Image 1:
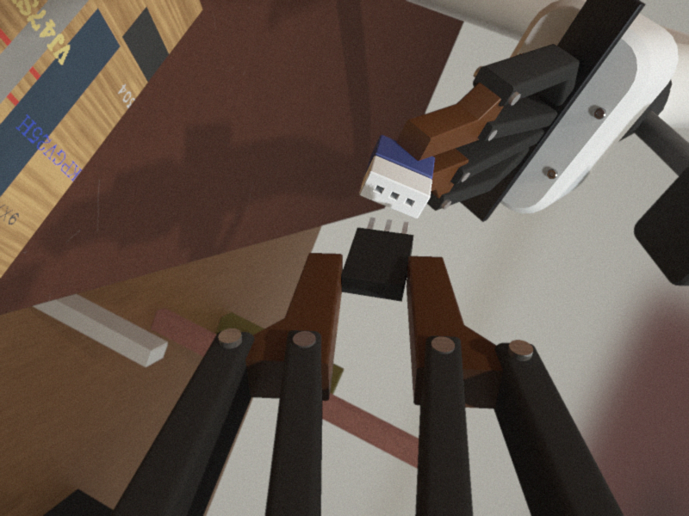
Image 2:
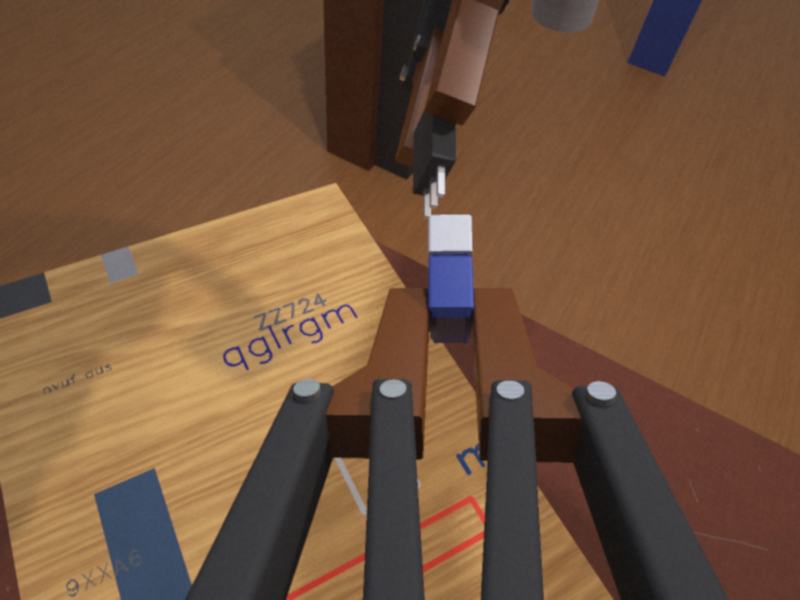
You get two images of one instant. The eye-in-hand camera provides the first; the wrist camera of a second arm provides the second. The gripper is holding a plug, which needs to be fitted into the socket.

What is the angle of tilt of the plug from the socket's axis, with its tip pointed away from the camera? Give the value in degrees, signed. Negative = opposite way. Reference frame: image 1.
0.6
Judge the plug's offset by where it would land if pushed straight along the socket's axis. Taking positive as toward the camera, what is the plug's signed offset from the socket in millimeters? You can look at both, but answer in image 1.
-4 mm
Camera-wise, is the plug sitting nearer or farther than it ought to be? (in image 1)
farther
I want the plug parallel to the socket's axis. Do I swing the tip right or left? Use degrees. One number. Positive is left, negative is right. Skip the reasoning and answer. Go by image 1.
1.9
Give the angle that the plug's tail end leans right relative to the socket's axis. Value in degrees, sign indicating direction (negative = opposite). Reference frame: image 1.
-1.9
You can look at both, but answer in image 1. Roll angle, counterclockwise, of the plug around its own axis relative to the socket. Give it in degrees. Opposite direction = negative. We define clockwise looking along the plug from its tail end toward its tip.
20.1
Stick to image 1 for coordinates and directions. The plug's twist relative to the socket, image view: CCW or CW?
CCW
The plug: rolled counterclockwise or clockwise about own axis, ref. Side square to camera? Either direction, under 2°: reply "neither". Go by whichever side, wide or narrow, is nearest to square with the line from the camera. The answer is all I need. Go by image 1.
Counterclockwise
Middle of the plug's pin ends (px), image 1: (389, 221)
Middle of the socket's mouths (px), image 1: (394, 196)
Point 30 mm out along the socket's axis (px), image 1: (380, 260)
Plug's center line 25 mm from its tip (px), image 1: (374, 276)
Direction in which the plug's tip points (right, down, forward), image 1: [0.22, -0.64, 0.74]
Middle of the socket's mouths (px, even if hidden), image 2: (449, 235)
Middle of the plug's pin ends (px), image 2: (433, 206)
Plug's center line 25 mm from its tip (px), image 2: (433, 127)
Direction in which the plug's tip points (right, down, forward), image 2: [-0.03, 0.90, -0.43]
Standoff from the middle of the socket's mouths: 8 mm
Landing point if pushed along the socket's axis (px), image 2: (433, 233)
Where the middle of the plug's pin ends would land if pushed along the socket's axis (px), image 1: (392, 206)
